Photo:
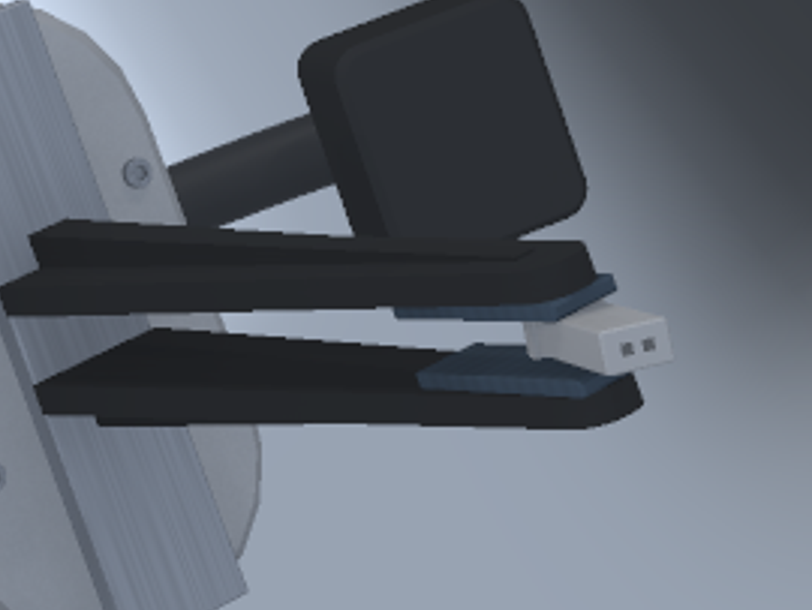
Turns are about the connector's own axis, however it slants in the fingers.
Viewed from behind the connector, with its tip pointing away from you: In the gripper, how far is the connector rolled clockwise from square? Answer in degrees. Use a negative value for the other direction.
-9
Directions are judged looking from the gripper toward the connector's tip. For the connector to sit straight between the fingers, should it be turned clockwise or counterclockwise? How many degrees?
Clockwise, 9 degrees
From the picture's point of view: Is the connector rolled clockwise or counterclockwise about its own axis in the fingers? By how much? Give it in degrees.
Clockwise, 9 degrees
